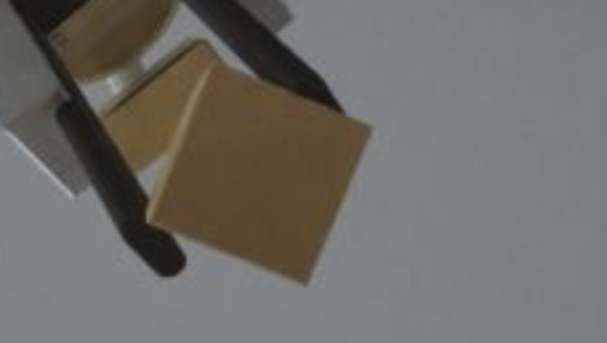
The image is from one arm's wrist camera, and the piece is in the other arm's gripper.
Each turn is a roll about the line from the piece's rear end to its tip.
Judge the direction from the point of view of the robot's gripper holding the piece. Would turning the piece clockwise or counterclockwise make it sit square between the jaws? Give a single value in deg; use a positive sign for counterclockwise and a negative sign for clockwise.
29
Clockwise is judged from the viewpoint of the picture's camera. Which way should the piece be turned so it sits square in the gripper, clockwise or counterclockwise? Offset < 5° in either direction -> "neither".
clockwise
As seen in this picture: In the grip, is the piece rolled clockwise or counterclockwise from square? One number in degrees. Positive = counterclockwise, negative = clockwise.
29
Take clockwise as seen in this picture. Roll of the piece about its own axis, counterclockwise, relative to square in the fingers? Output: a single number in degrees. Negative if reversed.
29
